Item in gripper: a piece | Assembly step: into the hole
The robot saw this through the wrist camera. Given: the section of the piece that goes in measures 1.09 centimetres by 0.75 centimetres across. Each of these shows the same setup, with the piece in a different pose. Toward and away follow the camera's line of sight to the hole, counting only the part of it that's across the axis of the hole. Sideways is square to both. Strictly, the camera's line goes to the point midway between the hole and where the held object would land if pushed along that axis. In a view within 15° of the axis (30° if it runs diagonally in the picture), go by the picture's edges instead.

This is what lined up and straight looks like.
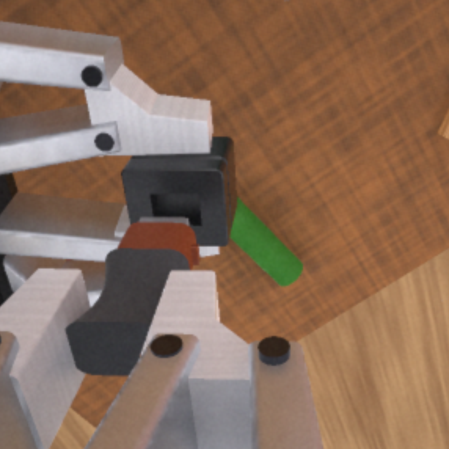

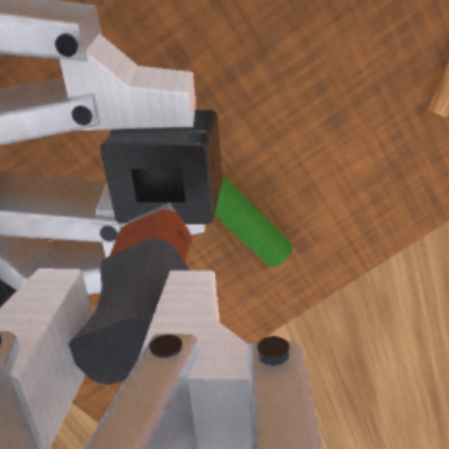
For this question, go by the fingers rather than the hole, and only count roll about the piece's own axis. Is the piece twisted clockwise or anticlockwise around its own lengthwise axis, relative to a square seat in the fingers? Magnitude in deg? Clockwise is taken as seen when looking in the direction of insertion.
anticlockwise, 24°

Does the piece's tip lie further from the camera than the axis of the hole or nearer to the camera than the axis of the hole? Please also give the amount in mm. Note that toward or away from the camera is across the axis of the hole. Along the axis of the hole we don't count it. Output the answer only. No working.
further, 3.4 mm

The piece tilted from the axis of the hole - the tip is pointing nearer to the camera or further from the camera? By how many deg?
nearer, 1°

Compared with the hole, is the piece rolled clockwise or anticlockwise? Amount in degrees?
anticlockwise, 24°

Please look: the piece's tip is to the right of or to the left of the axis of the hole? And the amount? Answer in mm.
right, 3.2 mm

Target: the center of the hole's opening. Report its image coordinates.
[158, 186]

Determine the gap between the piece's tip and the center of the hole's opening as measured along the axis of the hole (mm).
10.0 mm

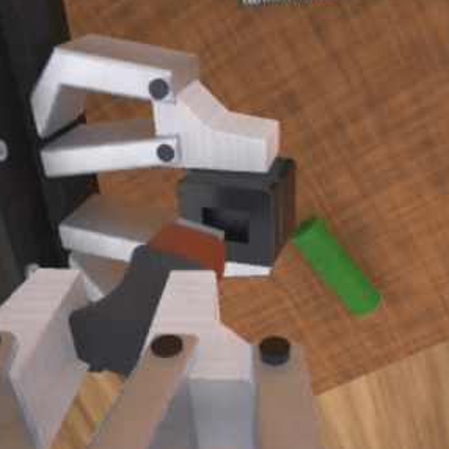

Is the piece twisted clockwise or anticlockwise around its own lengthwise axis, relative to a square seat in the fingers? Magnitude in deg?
clockwise, 12°

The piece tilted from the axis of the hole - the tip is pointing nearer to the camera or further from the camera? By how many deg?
further, 1°

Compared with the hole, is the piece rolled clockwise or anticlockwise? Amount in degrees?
clockwise, 12°

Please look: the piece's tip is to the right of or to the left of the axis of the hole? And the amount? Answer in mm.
left, 2.6 mm

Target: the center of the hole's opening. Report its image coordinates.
[225, 225]

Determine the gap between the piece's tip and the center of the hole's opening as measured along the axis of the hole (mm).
10.8 mm

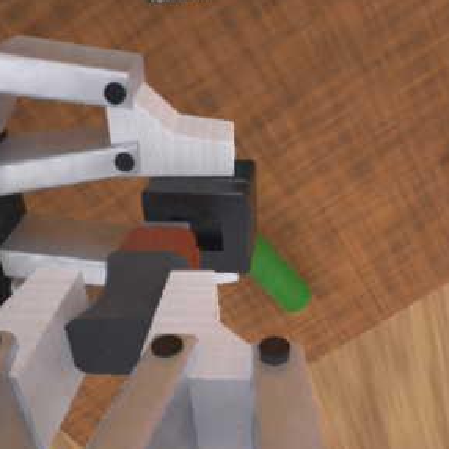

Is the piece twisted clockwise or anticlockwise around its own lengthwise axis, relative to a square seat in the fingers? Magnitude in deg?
0°

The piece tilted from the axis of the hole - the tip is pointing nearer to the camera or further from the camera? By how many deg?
0°

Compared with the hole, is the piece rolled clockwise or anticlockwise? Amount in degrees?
anticlockwise, 1°

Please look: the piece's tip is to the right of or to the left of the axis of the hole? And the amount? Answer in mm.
left, 6.1 mm

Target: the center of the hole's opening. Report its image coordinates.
[197, 234]

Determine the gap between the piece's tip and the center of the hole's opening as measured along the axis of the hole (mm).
1.5 mm

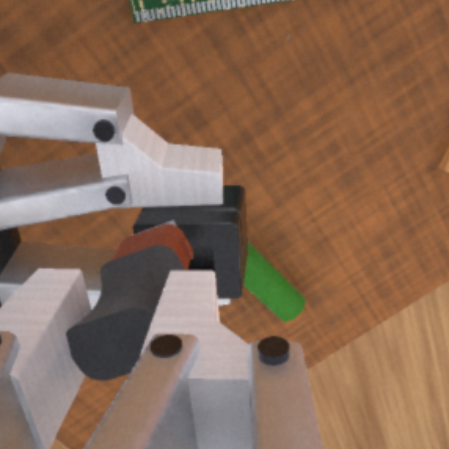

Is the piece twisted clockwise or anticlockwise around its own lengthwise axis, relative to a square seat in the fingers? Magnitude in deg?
anticlockwise, 20°

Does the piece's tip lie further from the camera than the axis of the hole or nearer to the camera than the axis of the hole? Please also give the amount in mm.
nearer, 3.4 mm

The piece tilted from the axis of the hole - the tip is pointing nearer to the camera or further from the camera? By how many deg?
further, 3°

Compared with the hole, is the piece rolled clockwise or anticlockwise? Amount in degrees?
anticlockwise, 20°

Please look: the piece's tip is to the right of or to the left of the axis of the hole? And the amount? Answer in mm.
left, 8.1 mm

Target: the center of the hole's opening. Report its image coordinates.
[189, 263]

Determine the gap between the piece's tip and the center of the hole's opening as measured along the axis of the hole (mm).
0.5 mm

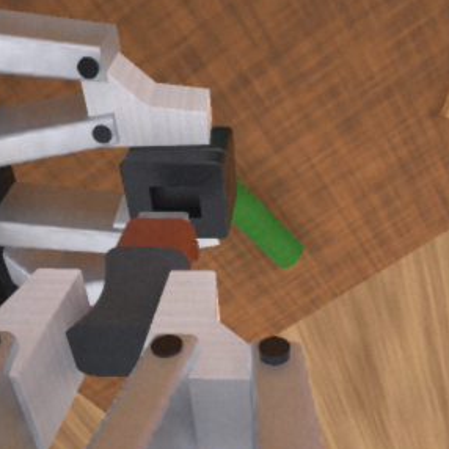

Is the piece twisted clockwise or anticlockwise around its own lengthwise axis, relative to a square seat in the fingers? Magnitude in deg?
0°

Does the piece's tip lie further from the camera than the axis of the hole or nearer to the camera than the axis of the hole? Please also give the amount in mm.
0.0 mm

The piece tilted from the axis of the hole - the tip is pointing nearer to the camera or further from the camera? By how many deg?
0°

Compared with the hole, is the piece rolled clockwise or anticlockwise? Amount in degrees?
0°

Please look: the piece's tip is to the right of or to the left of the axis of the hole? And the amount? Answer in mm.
0.0 mm

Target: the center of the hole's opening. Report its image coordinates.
[175, 202]

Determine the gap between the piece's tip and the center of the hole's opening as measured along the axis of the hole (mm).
11.0 mm

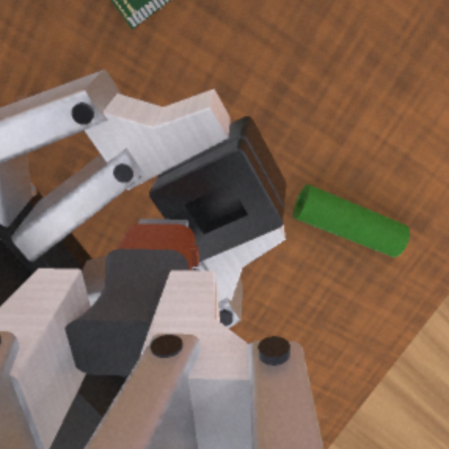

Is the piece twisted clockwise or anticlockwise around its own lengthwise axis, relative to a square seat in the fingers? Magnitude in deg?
0°

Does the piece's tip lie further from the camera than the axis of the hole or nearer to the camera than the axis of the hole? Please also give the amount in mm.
further, 9.5 mm

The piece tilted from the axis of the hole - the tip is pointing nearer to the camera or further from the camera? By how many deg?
further, 1°

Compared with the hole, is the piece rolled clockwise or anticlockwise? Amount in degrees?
clockwise, 26°

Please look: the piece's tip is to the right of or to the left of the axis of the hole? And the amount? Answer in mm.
left, 8.8 mm

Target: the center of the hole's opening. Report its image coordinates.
[216, 209]

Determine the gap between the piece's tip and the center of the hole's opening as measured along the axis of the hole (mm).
1.7 mm

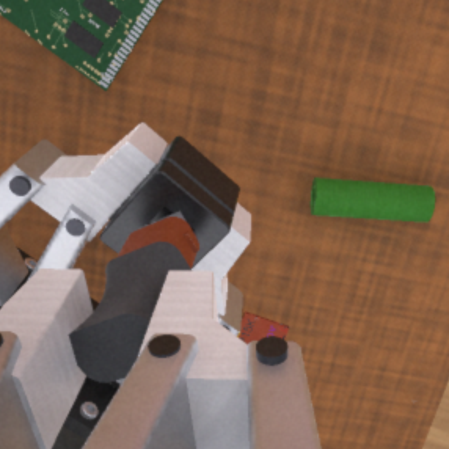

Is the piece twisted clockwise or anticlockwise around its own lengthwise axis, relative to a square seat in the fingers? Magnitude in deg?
anticlockwise, 24°

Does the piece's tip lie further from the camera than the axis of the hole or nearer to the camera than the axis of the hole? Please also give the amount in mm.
nearer, 1.3 mm

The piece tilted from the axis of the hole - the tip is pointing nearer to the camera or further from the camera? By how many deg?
0°

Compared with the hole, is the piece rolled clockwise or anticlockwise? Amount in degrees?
clockwise, 22°

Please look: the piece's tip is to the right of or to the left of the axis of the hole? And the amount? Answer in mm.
right, 0.7 mm

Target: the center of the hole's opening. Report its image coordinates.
[164, 234]

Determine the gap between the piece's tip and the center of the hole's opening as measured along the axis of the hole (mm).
0.2 mm
